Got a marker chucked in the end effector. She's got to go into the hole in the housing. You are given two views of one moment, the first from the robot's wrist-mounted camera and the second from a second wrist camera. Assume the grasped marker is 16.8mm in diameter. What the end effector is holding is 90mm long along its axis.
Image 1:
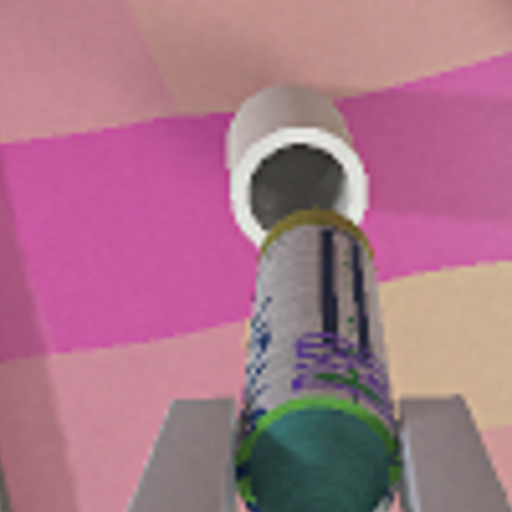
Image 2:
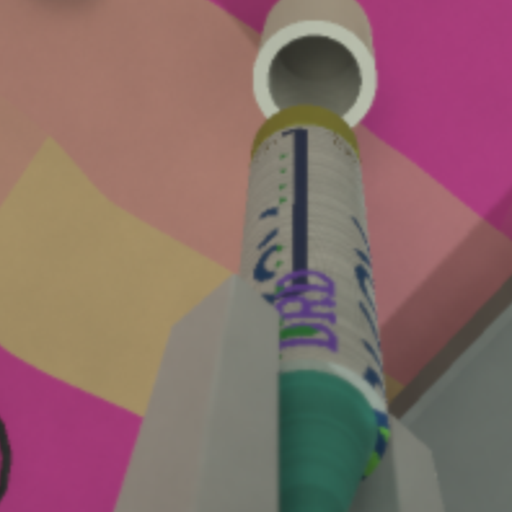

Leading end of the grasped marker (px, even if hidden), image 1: (316, 262)
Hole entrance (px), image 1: (299, 194)
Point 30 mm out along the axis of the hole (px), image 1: (312, 252)
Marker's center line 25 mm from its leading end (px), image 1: (317, 321)
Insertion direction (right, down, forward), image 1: [-0.07, -0.43, 0.90]
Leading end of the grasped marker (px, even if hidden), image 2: (305, 152)
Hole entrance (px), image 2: (314, 80)
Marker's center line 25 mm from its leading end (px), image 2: (305, 226)
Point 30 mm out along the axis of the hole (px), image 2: (311, 131)
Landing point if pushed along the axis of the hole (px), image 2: (310, 84)
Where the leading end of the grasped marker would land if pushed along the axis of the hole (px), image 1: (299, 188)

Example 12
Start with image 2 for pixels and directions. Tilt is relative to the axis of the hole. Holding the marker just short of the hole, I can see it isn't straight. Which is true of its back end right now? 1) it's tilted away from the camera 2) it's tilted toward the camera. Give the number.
1

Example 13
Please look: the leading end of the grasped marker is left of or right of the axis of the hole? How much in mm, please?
0.7 mm left

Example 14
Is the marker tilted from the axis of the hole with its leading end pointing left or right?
Left
